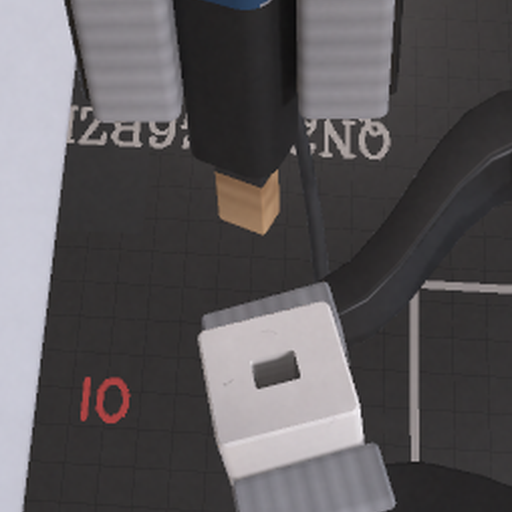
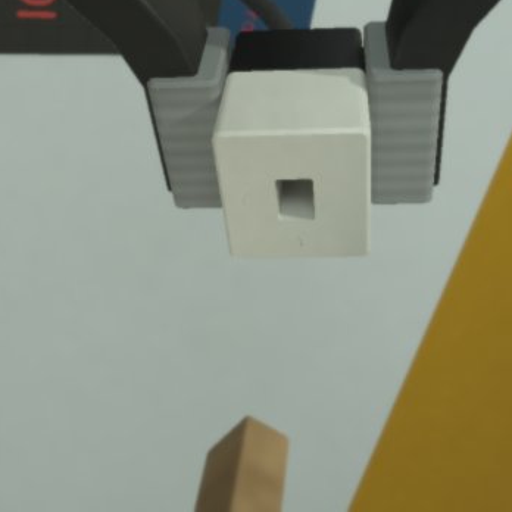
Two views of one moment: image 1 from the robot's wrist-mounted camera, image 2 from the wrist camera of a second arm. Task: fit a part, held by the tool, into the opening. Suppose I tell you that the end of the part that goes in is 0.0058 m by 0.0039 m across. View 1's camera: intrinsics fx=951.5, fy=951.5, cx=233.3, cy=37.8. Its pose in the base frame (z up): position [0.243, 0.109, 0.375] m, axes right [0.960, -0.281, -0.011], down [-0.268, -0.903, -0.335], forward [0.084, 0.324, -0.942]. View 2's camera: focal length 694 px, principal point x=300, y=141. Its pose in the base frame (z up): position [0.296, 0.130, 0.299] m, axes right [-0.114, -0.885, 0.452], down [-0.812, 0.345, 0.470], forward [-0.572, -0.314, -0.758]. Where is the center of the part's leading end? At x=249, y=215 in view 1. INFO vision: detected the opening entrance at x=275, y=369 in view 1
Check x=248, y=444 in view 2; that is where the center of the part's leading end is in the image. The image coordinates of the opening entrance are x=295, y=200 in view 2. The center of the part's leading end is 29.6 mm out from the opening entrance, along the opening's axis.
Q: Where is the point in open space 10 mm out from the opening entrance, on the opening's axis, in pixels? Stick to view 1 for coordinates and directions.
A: x=265, y=329

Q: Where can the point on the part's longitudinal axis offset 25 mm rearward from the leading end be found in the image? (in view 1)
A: x=237, y=40

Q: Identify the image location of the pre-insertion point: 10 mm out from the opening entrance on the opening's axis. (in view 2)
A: x=291, y=265

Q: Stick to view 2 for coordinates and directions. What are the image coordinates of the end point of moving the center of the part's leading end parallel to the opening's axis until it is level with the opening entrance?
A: x=273, y=192

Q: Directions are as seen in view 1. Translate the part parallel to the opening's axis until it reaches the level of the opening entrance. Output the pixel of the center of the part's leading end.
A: x=279, y=350

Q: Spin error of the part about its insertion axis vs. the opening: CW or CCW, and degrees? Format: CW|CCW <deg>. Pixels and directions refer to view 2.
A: CW 39

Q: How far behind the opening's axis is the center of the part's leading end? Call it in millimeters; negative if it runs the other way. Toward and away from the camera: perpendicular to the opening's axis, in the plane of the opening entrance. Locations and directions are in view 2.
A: -0.8

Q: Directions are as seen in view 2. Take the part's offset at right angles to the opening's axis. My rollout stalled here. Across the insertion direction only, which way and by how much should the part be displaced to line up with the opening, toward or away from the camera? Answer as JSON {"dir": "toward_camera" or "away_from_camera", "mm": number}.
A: {"dir": "away_from_camera", "mm": 0.8}

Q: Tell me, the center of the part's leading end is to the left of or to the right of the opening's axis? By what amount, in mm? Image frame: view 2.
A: Left, 2.5 mm

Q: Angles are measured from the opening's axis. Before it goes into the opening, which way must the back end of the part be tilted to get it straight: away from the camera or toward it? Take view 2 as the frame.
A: The back end must be tilted 5° away from the camera.

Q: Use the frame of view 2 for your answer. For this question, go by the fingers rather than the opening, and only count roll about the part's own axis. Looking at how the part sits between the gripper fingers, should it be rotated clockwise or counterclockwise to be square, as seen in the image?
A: Counterclockwise

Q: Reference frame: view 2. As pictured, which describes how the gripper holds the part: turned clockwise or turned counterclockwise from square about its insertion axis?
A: It's held turned clockwise from square.
